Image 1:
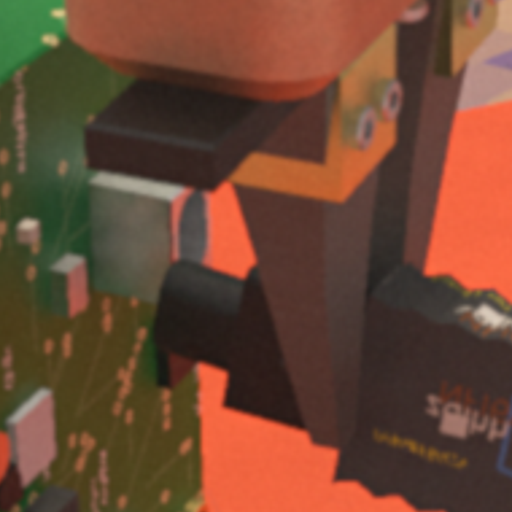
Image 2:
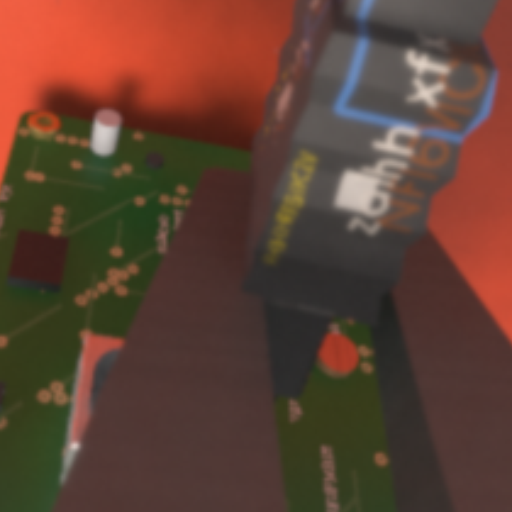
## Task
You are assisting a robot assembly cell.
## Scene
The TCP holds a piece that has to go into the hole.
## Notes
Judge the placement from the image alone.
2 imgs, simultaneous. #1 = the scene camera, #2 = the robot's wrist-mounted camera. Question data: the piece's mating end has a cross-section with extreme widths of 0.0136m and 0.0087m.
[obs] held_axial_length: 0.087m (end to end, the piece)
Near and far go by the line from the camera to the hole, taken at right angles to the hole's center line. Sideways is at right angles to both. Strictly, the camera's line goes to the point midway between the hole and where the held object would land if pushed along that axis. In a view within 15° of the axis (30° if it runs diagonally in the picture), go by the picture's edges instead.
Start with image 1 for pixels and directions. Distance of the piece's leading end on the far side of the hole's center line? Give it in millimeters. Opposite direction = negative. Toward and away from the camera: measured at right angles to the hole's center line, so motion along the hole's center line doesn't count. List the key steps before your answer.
Image 1: tip at (167, 302), hole at (192, 235)
Image 2: tip at (244, 380), hole at (122, 391)
Let g be the gap along the axis, d the offset away from image 1's camera, and s the offset downward in image 1
s ≈ 9.8 mm
In image 1 it looks -1.4 mm out along the axis: 0.91 g + 0.42 d - 0.01 s = -1.4
In image 2 it looks 15.5 mm across the axis (right is positive): -0.95 d + 0.32 s = 15.5
Solving: g = 4.6 mm, d = -13.0 mm
Answer: -13.0
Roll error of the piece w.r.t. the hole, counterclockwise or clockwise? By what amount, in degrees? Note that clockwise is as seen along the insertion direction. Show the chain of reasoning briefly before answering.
Across its tip, its midline runs from (160, 343) to (174, 260)
Matched to the hole, that would run from (163, 341) to (172, 263)
So it's rolled about 7° clockwise
Answer: 7° clockwise
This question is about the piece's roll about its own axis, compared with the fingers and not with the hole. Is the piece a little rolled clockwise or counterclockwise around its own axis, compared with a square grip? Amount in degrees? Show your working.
Across its tip, its midline runs from (160, 343) to (174, 260)
Square in the fingers, that would run from (163, 340) to (171, 263)
So it's rolled about 8° clockwise
Answer: 8° clockwise
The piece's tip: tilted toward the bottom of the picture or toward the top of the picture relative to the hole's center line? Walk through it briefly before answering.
Tip at (167, 302)
50 mm back along its center line: (506, 417)
If it were straight, that would be at (505, 377)
The difference has a component of 39.9 px toward the bottom of the picture
At about 7.6 px/mm, that's 39.9 / 7.6 = 5.2 mm
Its back end leans asin(5.2 / 50) = 6° that way, so its tip points toward the top of the picture
Answer: up
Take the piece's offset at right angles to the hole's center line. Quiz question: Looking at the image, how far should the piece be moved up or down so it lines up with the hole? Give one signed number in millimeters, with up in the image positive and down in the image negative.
+9.8 mm
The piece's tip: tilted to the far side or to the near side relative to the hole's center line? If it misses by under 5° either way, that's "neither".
near side
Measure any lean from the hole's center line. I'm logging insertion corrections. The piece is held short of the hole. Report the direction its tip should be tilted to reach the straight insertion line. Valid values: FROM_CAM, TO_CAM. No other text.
FROM_CAM
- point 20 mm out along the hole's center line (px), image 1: (319, 262)
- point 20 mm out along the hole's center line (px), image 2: (149, 313)
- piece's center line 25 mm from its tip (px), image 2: (294, 252)
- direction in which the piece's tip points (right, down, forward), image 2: [-0.19, 0.76, 0.61]
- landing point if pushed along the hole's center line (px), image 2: (235, 395)
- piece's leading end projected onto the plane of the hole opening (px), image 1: (138, 295)
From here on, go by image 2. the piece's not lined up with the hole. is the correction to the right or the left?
to the left
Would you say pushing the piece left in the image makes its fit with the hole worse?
No
